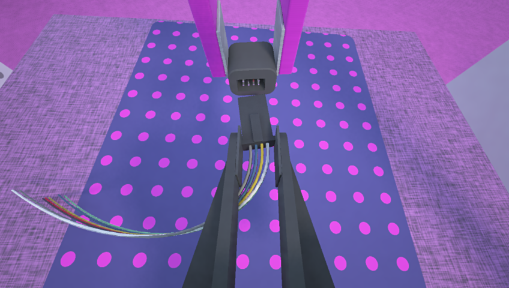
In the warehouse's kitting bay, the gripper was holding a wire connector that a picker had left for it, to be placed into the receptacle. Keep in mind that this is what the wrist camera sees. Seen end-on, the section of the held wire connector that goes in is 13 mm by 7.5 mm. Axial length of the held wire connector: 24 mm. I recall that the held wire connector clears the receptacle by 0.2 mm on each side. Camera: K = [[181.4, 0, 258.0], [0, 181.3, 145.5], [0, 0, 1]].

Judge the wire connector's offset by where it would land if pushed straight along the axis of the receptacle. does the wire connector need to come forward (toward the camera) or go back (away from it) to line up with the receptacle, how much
forward, 3.2 mm
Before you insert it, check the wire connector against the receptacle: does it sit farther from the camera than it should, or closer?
Farther
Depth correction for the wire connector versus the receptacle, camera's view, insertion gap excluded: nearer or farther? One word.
nearer
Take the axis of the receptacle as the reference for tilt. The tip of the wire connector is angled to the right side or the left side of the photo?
It is angled to the left side.
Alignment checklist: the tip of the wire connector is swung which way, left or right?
left
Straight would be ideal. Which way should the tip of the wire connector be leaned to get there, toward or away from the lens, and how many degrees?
Away from the lens, 3.6°
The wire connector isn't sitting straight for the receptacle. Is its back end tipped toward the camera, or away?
Away
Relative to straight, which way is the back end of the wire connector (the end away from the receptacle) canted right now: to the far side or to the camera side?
Far side
